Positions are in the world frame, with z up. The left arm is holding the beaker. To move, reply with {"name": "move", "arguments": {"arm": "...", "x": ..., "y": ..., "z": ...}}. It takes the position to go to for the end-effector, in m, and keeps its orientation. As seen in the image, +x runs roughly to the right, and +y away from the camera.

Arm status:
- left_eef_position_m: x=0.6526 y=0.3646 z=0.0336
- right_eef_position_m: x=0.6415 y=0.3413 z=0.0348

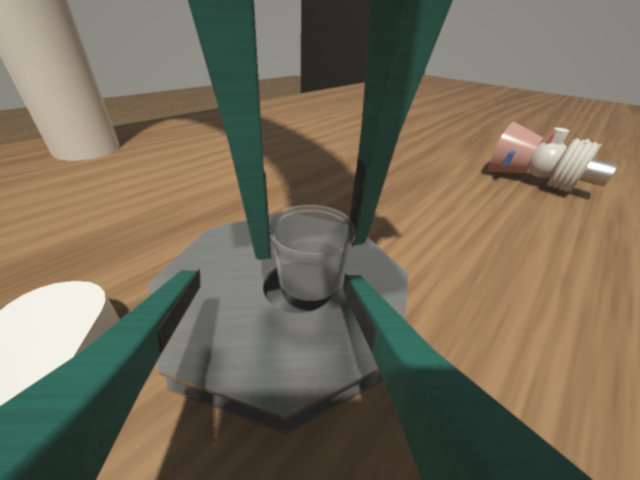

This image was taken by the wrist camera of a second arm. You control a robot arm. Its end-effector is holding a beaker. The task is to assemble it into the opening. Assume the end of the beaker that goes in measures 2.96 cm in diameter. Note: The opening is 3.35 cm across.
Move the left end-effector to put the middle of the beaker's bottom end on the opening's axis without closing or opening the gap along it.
{"name": "move", "arguments": {"arm": "left", "x": 0.6479, "y": 0.3600, "z": 0.0336}}

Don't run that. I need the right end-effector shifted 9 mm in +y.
{"name": "move", "arguments": {"arm": "right", "x": 0.6415, "y": 0.3503, "z": 0.0348}}
